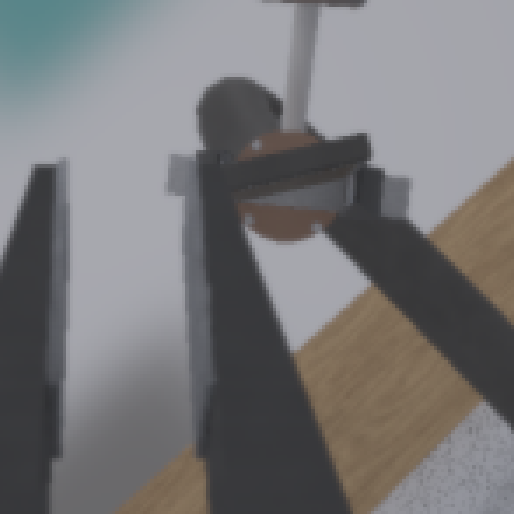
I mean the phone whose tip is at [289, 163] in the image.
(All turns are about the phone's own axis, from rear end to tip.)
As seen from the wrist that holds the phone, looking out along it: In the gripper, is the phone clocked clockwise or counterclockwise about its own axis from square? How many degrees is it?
19° clockwise

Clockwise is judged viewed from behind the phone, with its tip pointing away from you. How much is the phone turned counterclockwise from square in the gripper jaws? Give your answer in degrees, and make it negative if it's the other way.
-19

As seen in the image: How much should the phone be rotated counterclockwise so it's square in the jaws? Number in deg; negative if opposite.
-19
